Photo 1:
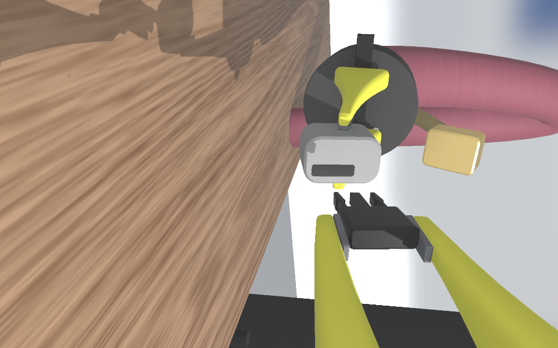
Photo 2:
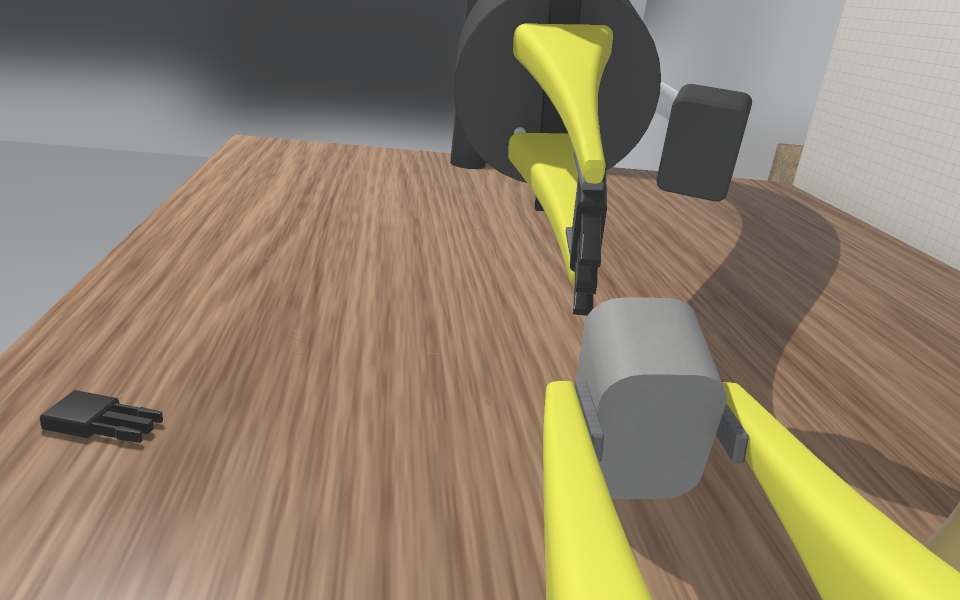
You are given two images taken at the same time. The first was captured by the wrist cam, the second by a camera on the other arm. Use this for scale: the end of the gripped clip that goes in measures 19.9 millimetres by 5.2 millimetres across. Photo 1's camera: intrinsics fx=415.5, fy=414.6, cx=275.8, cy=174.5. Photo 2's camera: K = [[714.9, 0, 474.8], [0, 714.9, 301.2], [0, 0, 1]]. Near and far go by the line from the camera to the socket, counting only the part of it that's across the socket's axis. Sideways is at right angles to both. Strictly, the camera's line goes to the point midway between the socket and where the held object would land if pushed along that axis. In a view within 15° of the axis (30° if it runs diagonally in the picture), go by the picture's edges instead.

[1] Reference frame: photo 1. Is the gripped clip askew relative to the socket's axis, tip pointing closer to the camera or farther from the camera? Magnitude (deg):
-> 7° farther
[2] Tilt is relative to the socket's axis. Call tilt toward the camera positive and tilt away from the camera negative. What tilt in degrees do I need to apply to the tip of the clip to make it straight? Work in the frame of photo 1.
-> +7°
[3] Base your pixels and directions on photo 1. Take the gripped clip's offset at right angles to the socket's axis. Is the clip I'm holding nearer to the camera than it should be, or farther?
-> It's farther than it should be.
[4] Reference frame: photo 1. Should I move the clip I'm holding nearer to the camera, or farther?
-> I should move it nearer.
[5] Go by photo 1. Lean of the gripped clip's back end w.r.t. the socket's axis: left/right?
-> right
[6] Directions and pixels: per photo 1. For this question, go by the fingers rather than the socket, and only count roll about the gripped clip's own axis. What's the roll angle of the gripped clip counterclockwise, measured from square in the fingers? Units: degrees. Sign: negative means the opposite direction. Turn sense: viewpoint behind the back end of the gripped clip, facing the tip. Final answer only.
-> 0
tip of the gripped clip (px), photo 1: (353, 197)
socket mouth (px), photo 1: (333, 170)
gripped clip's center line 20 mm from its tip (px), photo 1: (365, 213)
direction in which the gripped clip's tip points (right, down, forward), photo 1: [-0.05, -0.25, 0.97]
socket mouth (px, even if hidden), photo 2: (607, 372)
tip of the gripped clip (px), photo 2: (586, 288)
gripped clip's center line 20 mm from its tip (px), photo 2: (587, 244)
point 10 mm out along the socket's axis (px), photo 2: (601, 344)
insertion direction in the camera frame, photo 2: [0.00, 0.62, -0.79]
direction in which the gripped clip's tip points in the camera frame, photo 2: [-0.14, 0.62, -0.78]
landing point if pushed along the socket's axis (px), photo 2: (600, 356)
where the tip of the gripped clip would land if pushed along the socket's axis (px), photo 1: (342, 174)
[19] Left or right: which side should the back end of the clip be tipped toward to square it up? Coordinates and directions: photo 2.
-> Left
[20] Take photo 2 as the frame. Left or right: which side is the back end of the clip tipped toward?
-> Right
